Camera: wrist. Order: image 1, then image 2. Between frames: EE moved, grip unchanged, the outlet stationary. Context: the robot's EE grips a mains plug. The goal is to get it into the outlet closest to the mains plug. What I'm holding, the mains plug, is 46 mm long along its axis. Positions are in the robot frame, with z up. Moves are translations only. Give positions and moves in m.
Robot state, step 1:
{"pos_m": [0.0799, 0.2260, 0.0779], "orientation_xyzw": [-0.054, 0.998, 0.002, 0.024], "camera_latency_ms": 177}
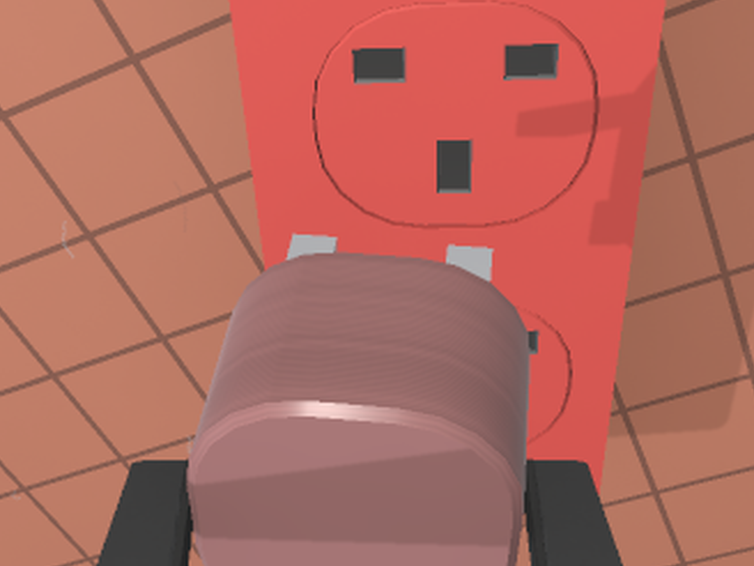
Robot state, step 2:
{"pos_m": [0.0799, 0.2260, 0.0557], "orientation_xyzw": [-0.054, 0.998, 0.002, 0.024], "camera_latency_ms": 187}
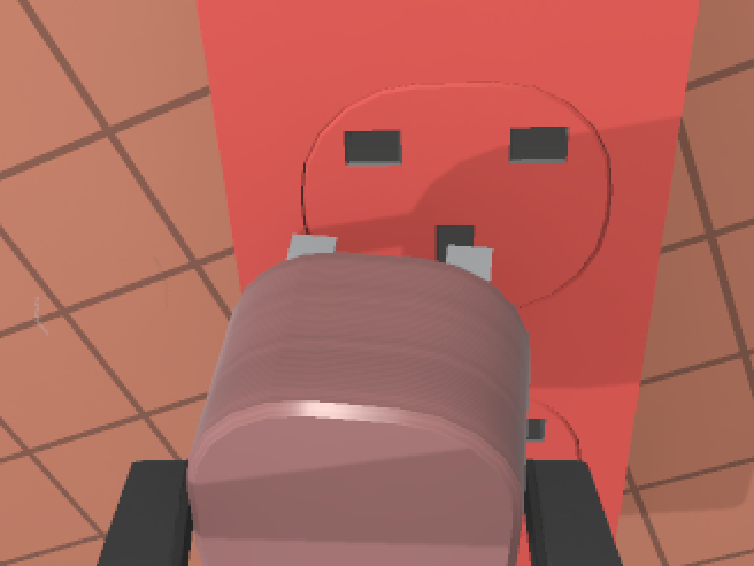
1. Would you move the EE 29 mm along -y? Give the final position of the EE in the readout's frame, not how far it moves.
[0.0799, 0.1970, 0.0557]
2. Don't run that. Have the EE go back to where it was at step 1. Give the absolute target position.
[0.0799, 0.2260, 0.0779]
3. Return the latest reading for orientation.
[-0.054, 0.998, 0.002, 0.024]
